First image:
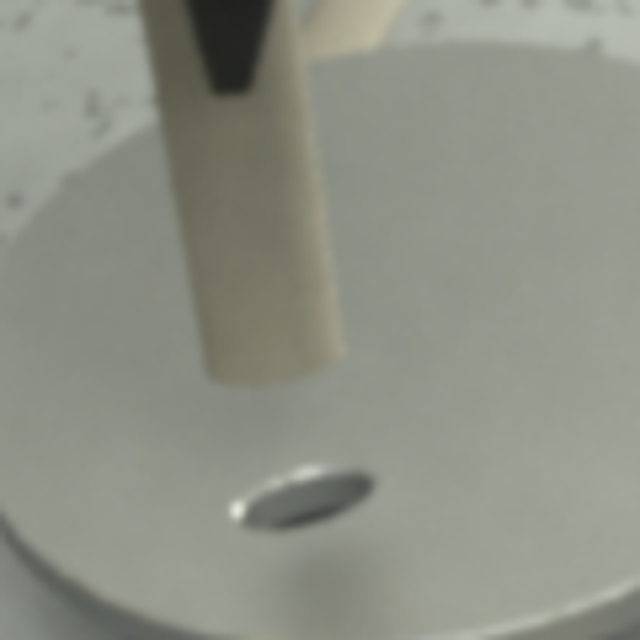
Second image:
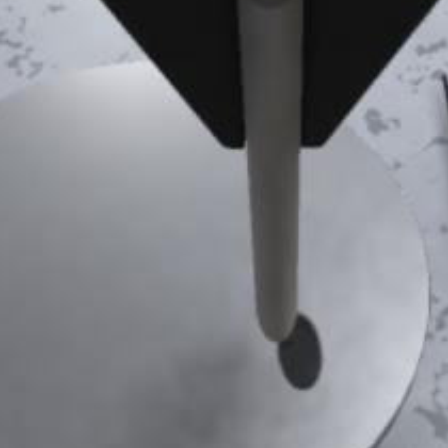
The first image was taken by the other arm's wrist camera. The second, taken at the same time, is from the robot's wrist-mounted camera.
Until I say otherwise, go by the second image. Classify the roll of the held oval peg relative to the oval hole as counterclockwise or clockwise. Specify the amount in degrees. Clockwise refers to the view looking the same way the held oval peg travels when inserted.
clockwise, 5°
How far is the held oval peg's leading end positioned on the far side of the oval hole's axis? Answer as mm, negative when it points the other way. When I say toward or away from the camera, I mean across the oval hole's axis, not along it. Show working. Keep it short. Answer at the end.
The second image: lower end at (276, 306), oval hole at (299, 350)
The first image: lower end at (276, 369), oval hole at (305, 498)
Let g be the gap along the axis, d the offset away from the second image's camera, and s the offset to the right in the second image
s ≈ -4.4 mm
In the second image it looks 7.1 mm out along the axis: 0.45 g + 0.89 d + 0.03 s = 7.1
In the first image it looks 14.7 mm out along the axis: 0.71 g - 0.03 d - 0.7 s = 14.7
Solving: g = 16.4 mm, d = -0.1 mm
=> -0.1
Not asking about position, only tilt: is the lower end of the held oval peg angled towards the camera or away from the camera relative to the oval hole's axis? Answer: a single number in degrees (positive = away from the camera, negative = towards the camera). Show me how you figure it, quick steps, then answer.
Lower end at (276, 306)
50 mm back along its center line: (272, 82)
If it were straight, that would be at (278, 96)
The difference has a component of 14.5 px away from the camera
At about 6.3 px/mm, that's 14.5 / 6.3 = 2.3 mm
Its back end leans asin(2.3 / 50) = 3° that way, so its lower end points towards the camera
=> -3
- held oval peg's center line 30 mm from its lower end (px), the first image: (240, 149)
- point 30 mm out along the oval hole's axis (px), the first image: (260, 300)
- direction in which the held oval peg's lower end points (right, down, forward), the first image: [0.07, 0.75, 0.66]
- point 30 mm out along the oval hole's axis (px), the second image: (304, 263)
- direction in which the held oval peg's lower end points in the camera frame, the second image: [-0.01, 0.50, 0.87]
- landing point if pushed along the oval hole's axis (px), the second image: (276, 350)
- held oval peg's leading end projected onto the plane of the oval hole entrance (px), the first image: (299, 472)
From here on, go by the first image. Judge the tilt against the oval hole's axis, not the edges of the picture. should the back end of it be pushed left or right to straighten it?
left
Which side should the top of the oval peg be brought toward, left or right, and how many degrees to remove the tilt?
Left, 3°
